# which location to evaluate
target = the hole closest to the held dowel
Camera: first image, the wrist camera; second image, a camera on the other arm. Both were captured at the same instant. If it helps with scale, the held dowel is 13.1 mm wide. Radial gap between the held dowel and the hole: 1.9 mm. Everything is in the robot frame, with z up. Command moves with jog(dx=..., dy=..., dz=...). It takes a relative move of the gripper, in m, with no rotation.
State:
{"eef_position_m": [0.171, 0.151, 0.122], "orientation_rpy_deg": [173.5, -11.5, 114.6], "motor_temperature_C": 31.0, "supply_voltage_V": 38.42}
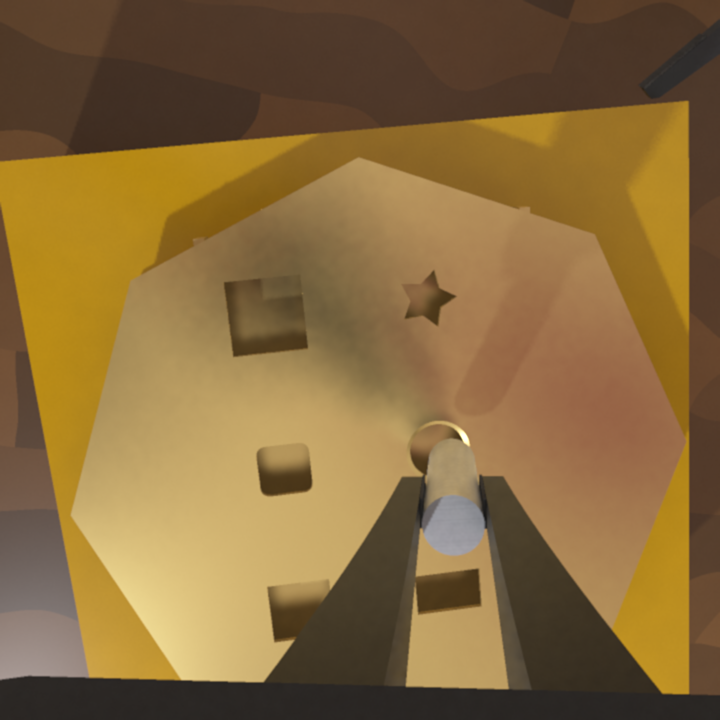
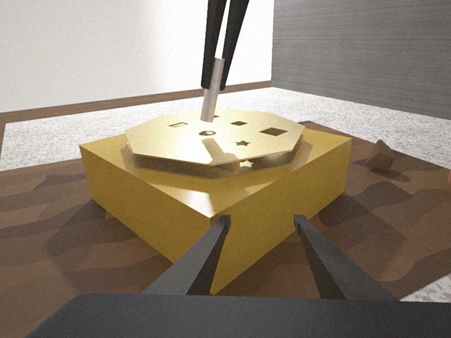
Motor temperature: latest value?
31.0 C

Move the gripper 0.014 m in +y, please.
jog(dx=0.000, dy=0.014, dz=0.000)
